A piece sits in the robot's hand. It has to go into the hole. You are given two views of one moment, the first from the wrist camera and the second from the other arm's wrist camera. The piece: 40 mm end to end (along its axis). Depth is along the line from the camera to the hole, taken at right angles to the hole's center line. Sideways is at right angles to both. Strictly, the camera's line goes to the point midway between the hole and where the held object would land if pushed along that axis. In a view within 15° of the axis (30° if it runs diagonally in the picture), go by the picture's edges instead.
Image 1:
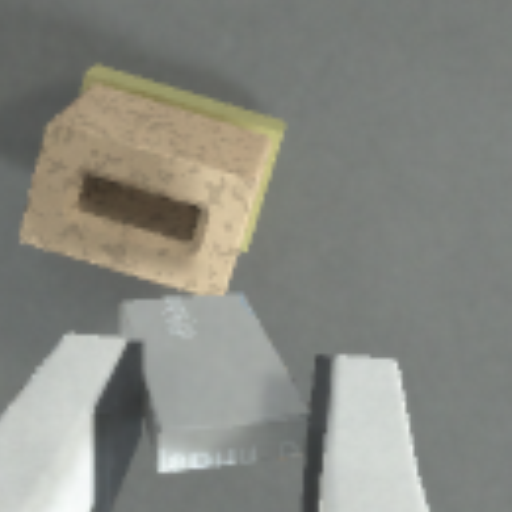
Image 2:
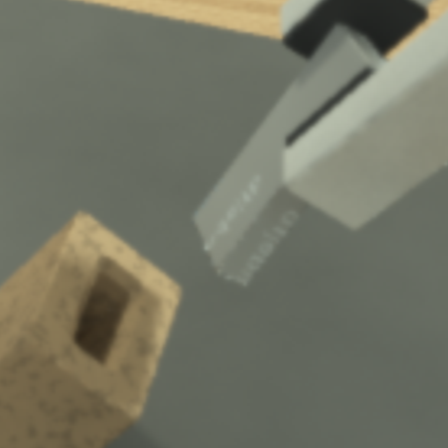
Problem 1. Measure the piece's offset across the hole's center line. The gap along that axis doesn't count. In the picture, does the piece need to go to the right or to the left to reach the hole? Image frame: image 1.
It needs to go to the left.
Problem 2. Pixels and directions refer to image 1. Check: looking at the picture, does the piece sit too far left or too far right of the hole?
Too far right
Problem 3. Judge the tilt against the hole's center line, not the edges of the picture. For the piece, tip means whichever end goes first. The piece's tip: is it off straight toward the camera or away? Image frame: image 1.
Away, by 10°.
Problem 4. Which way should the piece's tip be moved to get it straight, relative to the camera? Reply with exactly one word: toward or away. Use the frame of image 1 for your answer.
toward
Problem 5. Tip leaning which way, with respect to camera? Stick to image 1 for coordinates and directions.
Away from the camera.
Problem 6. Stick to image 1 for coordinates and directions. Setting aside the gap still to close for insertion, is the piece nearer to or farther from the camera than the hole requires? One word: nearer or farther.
farther
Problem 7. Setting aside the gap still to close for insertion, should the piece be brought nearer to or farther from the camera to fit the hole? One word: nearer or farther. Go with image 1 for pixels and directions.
nearer
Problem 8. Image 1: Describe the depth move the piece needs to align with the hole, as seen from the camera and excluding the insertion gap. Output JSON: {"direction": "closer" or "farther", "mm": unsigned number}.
{"direction": "closer", "mm": 6.0}
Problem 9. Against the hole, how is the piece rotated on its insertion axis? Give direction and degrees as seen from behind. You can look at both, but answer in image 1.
Anticlockwise 13°
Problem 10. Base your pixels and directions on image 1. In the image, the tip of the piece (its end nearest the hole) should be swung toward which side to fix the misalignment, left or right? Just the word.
right
